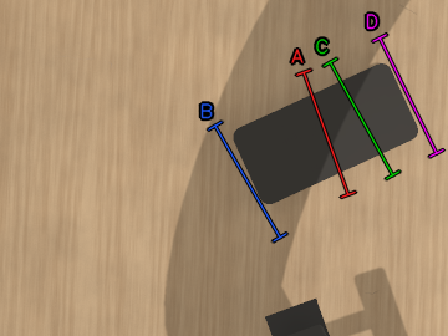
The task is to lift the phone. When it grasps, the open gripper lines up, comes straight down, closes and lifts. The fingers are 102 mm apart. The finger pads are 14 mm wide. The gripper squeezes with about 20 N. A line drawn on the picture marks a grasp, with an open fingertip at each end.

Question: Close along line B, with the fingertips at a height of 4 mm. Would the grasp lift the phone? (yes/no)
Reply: no
